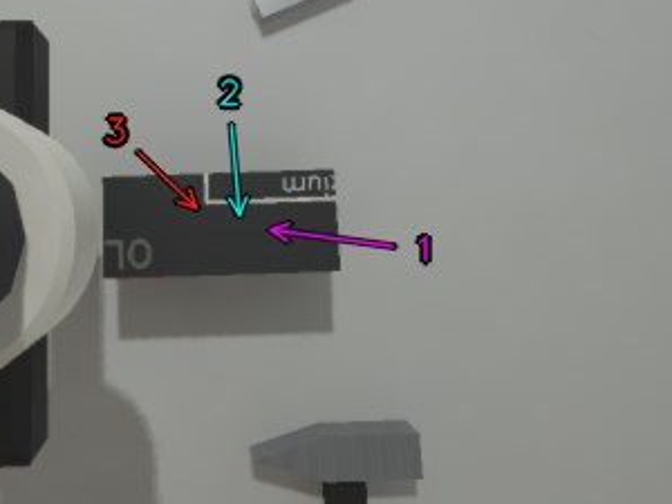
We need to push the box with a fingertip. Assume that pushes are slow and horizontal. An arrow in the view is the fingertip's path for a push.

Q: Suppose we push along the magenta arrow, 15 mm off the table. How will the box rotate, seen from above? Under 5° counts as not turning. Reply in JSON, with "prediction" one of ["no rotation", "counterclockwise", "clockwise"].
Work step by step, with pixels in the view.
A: The push goes from (393, 246) to (271, 229).
In the view, it goes mostly left.
The center of mass is at (218, 222).
The push's line passes through the center of mass.
Pushing left, through the center of mass, slides it with almost no turn.
Answer: {"prediction": "no rotation"}
